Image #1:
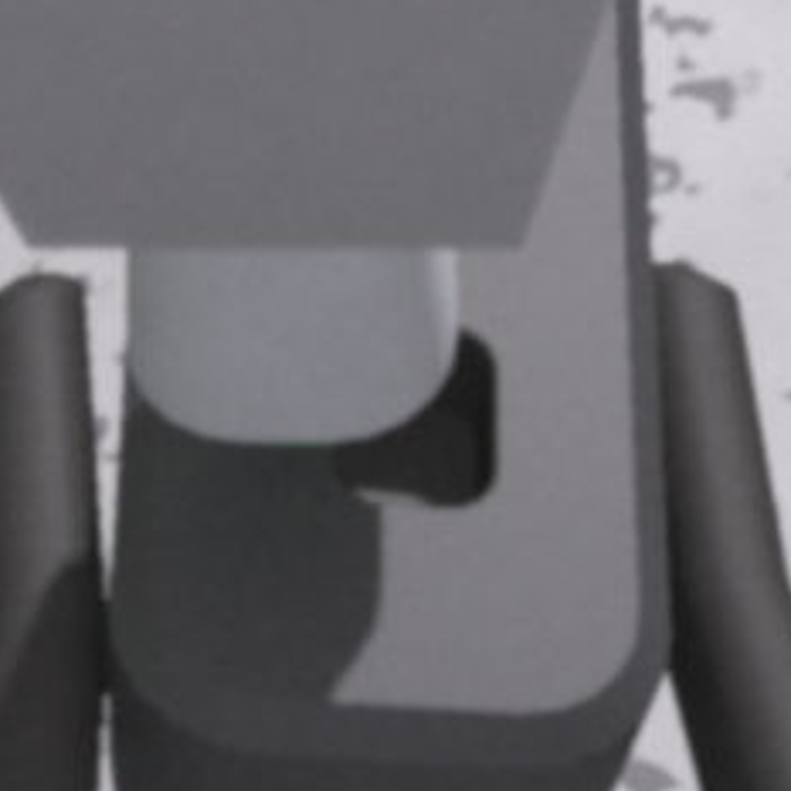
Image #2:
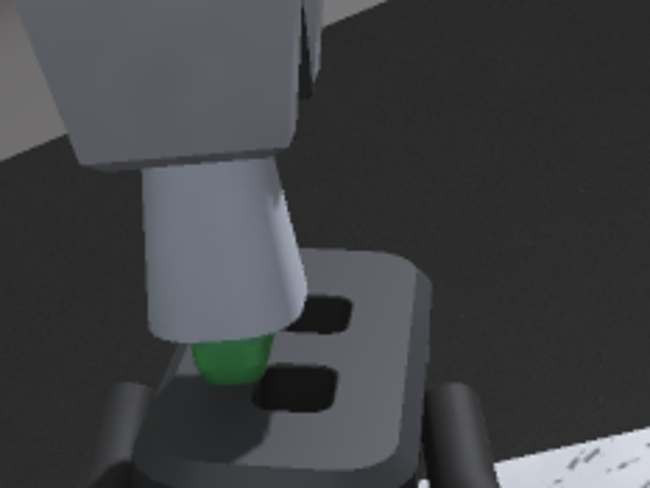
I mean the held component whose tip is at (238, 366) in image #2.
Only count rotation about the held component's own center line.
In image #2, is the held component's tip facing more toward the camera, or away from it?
away
